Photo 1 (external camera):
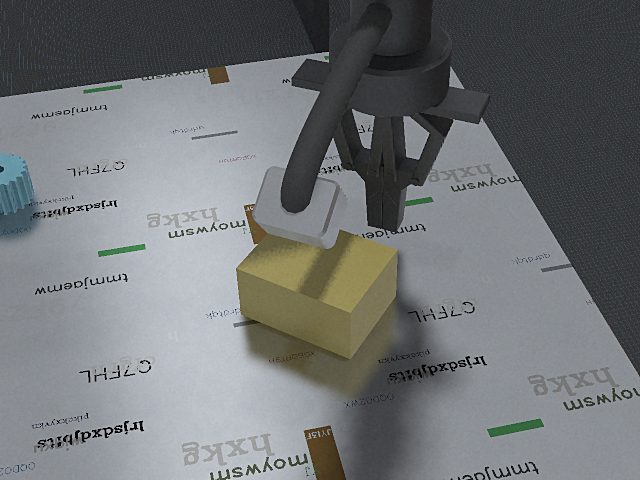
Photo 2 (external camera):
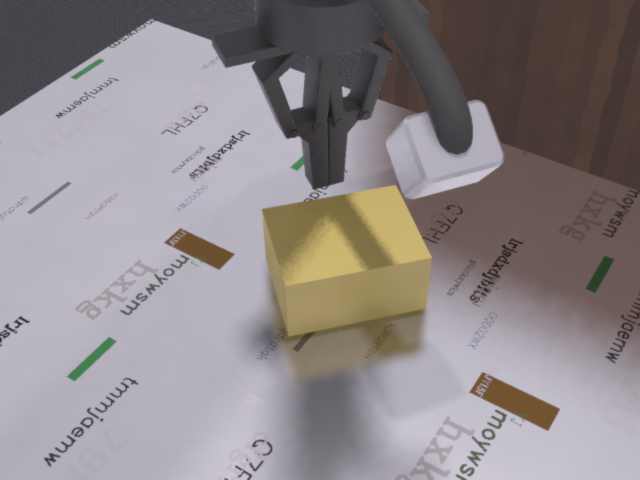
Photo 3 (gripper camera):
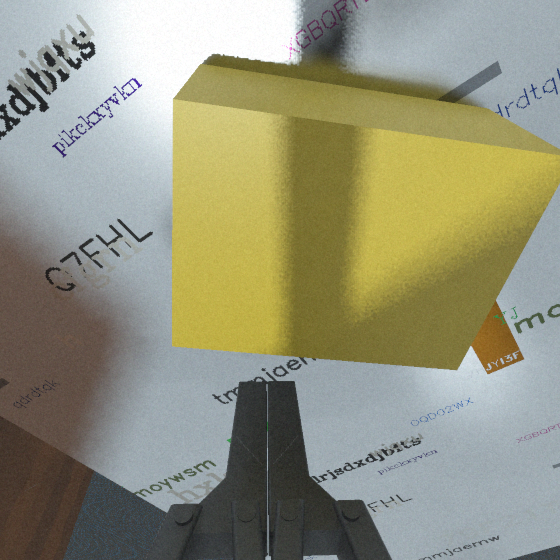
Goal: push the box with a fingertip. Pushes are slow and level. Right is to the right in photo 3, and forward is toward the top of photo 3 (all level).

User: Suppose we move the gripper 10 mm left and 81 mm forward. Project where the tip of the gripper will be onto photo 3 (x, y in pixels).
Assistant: [217, 159]

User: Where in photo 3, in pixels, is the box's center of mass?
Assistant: [334, 223]

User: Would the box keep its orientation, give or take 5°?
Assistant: No.
